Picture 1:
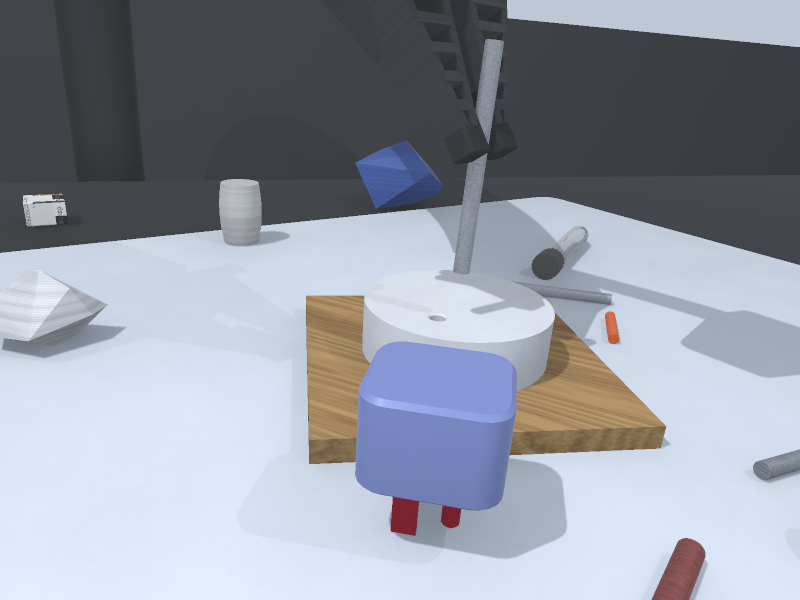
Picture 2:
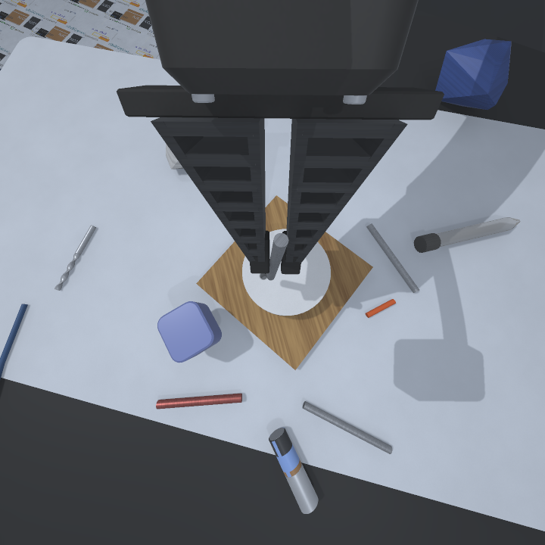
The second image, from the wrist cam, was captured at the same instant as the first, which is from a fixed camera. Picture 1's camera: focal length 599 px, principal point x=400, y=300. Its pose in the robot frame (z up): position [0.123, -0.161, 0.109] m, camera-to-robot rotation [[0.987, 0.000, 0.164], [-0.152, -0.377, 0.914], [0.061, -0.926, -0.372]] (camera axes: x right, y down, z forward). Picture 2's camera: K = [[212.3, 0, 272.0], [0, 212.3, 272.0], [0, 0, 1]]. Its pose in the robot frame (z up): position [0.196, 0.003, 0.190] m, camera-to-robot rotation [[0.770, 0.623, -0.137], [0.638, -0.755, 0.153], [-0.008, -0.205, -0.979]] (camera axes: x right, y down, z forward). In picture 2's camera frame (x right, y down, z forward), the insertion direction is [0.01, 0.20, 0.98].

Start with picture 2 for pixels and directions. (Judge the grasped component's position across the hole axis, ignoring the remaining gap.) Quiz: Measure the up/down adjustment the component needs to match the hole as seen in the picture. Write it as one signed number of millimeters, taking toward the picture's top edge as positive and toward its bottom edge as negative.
+3.7 mm

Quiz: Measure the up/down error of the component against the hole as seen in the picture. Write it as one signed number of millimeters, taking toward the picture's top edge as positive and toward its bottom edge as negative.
-3.7 mm

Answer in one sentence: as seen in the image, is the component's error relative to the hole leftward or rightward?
Its error is rightward.

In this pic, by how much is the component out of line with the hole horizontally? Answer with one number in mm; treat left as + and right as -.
-5.8 mm

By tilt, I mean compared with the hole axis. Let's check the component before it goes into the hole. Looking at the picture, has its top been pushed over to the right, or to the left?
Right

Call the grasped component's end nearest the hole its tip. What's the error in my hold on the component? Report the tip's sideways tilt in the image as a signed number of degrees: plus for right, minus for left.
-4°
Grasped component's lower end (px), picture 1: x=461, y=271
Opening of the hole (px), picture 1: x=437, y=317
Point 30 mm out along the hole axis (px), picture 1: x=445, y=232
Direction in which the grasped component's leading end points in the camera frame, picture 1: [-0.11, 0.94, 0.32]
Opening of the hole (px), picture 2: x=263, y=275
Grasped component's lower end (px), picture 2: x=270, y=276
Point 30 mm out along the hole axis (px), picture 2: x=261, y=266
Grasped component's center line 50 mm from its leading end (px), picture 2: x=276, y=256
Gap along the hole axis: 16.1 mm
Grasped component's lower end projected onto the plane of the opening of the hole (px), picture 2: x=271, y=280
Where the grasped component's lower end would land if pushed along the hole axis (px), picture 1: x=456, y=316
